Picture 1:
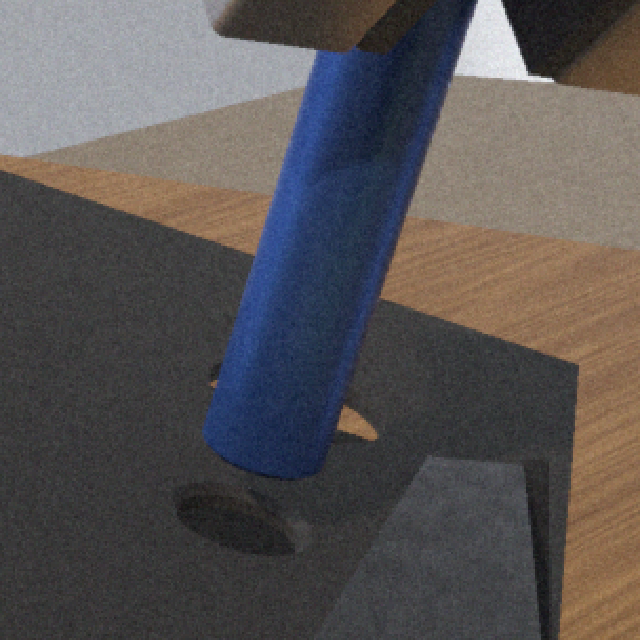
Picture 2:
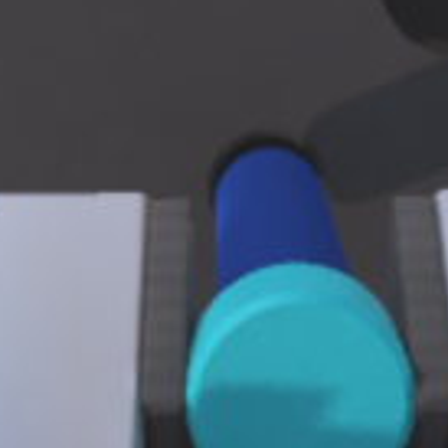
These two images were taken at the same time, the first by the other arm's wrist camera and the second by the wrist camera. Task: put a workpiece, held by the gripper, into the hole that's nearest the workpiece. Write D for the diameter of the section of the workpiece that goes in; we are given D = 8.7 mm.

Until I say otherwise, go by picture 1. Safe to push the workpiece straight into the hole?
Yes. It's lined up and straight, so slide it straight in.
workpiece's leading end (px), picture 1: x=261, y=452
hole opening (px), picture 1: x=241, y=518
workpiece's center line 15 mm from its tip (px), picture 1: x=324, y=254
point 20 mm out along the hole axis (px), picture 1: x=323, y=256
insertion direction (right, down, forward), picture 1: [-0.30, 0.87, 0.40]
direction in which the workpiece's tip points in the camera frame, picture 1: [-0.30, 0.87, 0.40]
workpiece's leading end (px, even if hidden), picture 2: x=270, y=200
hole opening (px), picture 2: x=268, y=188
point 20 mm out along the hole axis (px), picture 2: x=276, y=238
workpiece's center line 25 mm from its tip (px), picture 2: x=281, y=273
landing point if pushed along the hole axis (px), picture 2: x=268, y=188
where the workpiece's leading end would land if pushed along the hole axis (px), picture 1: x=241, y=518
